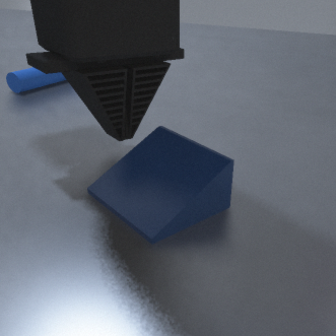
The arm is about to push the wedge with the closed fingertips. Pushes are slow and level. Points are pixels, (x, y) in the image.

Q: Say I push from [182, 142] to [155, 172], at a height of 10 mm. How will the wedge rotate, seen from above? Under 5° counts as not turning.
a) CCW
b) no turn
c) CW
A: a
